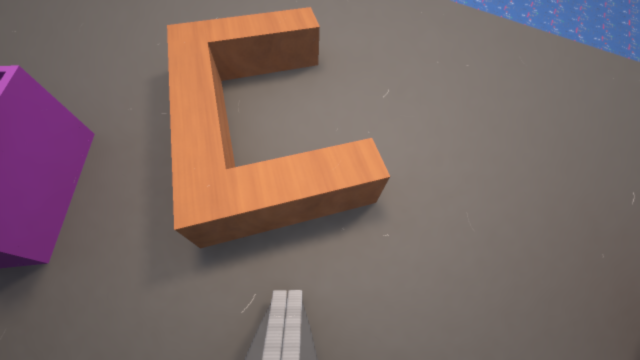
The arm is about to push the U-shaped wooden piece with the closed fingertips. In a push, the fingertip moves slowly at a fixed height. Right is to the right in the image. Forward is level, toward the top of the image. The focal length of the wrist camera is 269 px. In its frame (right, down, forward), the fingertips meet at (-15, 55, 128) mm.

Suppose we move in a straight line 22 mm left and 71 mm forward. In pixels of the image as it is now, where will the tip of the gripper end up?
(258, 166)

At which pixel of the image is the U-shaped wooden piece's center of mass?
(244, 111)

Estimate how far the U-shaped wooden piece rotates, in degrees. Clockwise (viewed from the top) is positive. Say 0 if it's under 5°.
0

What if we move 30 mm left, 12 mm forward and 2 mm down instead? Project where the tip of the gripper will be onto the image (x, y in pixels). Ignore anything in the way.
(228, 269)
